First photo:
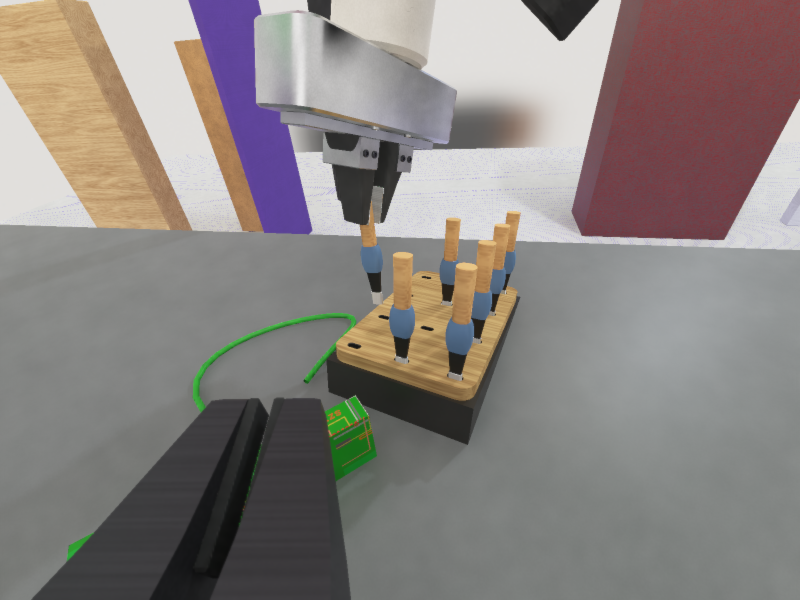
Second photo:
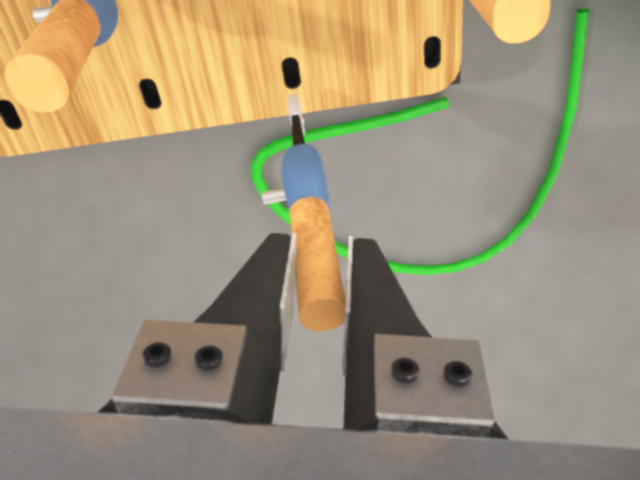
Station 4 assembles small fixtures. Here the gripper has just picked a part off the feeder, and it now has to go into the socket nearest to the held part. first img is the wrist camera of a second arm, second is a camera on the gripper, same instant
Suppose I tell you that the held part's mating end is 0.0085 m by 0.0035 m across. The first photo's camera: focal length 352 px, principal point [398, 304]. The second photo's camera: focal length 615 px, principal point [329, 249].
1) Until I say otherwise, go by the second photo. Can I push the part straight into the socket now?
Not yet. Tilt the part's back end 7° closer to the camera, pivoting on its tip. Twist it 2° clockwise, as seen from its back end. Shift the part 5 mm closer to the camera. Then push it straight in.

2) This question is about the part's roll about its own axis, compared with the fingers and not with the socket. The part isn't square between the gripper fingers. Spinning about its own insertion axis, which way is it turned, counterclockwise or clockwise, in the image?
counterclockwise

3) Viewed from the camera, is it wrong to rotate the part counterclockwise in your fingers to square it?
Yes

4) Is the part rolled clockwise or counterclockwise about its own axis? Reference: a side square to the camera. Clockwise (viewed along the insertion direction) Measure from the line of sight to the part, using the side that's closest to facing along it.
counterclockwise

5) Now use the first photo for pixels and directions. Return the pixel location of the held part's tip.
[378, 303]

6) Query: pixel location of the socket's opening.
[384, 317]

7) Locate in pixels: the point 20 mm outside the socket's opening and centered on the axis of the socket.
[384, 294]

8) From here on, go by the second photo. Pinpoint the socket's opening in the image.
[291, 73]

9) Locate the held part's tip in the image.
[294, 105]

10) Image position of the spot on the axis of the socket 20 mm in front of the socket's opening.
[294, 103]

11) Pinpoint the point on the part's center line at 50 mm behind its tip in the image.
[310, 222]

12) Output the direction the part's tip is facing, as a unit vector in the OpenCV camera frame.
[-0.12, -0.72, 0.69]

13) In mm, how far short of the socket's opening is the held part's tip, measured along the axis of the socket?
11 mm

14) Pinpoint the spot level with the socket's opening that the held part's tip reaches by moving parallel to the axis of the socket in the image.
[293, 89]

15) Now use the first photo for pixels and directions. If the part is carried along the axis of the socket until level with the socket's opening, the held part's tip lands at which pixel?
[378, 315]

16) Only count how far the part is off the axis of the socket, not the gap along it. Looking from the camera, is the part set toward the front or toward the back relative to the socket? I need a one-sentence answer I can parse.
It is set toward the back.

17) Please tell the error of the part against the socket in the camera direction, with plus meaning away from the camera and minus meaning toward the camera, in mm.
+3 mm
